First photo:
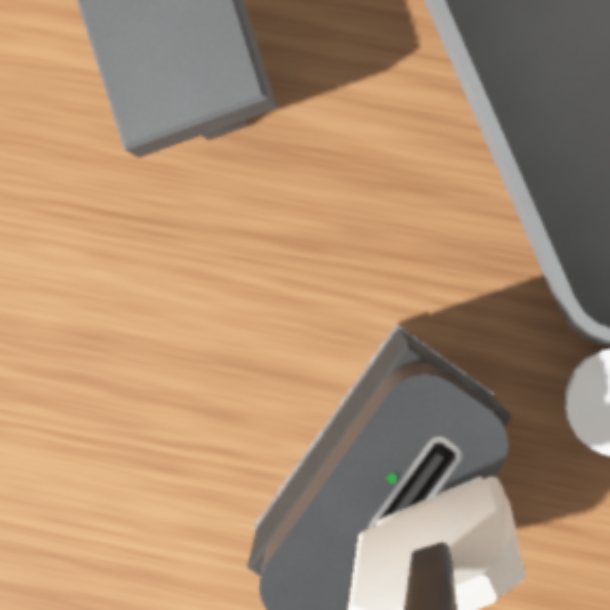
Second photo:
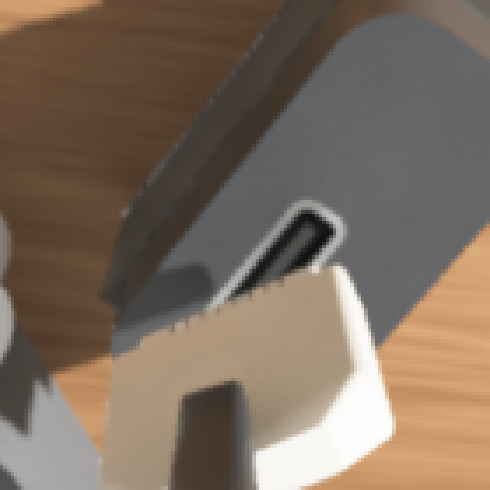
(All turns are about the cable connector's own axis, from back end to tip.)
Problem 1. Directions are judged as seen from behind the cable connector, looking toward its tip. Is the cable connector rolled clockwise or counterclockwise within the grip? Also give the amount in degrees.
6° counterclockwise
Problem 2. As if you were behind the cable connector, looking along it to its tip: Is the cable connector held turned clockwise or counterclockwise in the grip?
counterclockwise
